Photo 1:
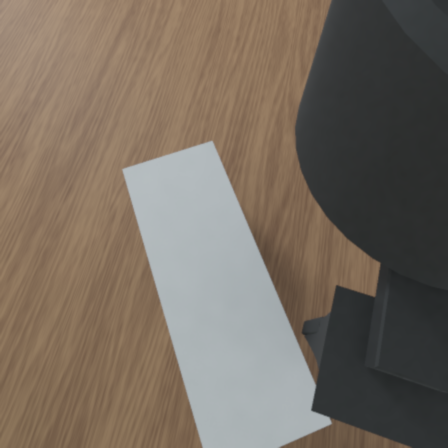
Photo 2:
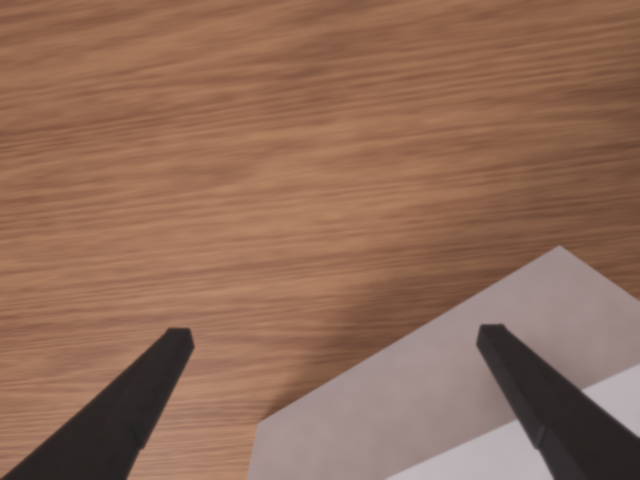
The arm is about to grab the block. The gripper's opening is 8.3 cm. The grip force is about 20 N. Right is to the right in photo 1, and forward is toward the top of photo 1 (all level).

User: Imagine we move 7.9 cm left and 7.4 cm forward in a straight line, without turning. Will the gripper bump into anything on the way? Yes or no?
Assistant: Yes
